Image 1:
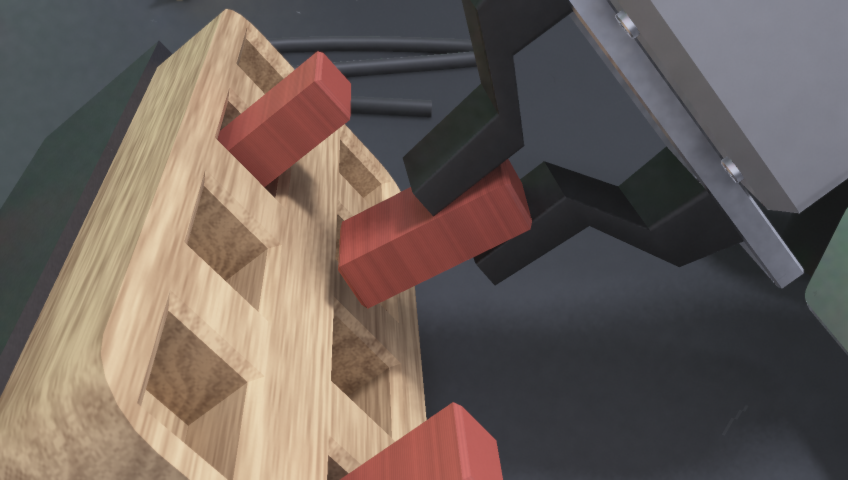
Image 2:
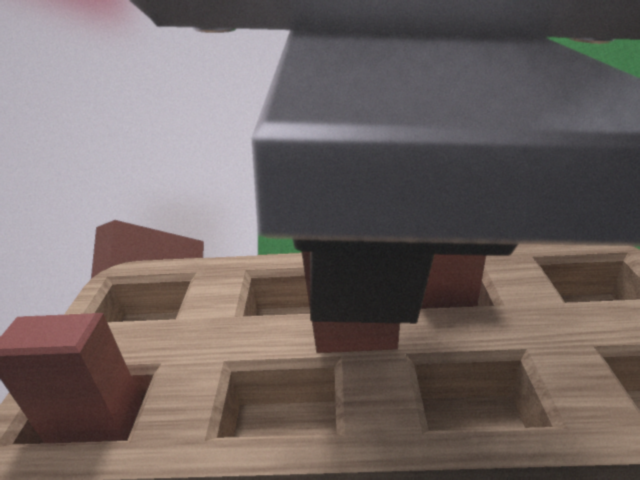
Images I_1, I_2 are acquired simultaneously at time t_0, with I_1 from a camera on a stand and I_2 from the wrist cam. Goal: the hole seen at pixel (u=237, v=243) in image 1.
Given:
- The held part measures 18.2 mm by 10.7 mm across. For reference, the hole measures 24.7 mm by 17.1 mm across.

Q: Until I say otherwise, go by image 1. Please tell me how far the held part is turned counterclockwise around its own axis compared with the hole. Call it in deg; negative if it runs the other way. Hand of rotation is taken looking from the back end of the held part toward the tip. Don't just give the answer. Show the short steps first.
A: Across its tip, its midline runs from (339, 249) to (361, 282)
Matched to the hole, that would run from (339, 249) to (361, 282)
So it's rolled about 0°
So: 0
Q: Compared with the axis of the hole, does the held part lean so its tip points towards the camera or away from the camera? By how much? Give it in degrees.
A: Towards, 3°
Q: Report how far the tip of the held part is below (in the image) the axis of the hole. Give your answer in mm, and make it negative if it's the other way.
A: 16.0
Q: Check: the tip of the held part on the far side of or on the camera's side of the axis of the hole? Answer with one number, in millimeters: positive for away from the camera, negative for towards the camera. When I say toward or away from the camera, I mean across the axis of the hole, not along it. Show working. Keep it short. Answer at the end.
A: Image 1: tip at (350, 266), hole at (237, 243)
Image 2: tip at (355, 333), hole at (288, 289)
Let g be the gap along the axis, d the offset away from image 1's camera, and s the offset downward in image 1
s ≈ 16.0 mm
In image 1 it looks 14.5 mm out along the axis: 0.92 g + 0.39 d - 0.02 s = 14.5
In image 2 it looks 14.0 mm across the axis (right is positive): 0.87 d - 0.48 s = 14.0
Solving: g = 5.5 mm, d = 24.9 mm
So: 24.9
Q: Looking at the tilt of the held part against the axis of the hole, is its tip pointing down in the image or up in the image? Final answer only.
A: Up
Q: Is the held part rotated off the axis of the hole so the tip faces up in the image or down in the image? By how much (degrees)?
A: Up, 10°
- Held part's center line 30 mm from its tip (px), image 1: (486, 198)
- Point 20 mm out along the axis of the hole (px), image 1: (322, 176)
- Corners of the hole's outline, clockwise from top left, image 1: (211, 180), (274, 243), (265, 312), (193, 244)
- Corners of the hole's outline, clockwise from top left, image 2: (250, 273), (331, 269), (332, 308), (241, 312)
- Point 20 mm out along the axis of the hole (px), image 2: (281, 230)
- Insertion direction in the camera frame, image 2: [0.06, 0.83, 0.55]
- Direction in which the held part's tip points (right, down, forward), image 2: [0.08, 0.72, 0.69]
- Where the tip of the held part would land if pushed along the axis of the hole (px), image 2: (355, 350)
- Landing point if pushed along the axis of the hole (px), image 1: (329, 282)
